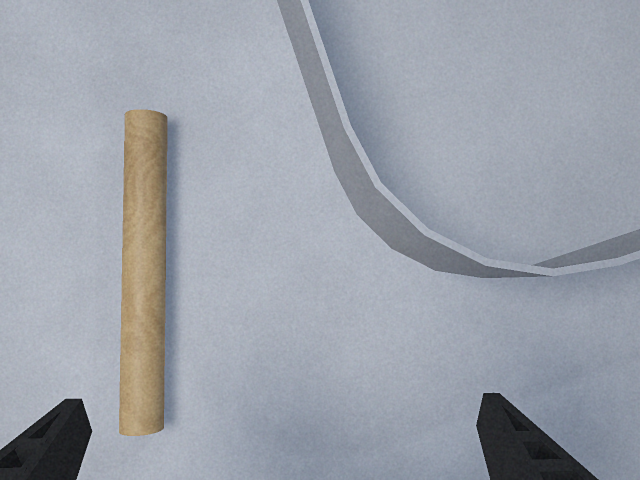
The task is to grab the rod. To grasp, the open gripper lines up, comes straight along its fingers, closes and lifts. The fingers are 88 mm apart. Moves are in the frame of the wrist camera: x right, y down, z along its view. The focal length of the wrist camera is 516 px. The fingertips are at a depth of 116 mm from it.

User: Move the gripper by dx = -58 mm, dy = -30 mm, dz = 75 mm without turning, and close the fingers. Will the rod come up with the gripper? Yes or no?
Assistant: No

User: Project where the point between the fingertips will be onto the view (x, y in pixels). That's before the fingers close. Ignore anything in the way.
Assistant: [141, 262]
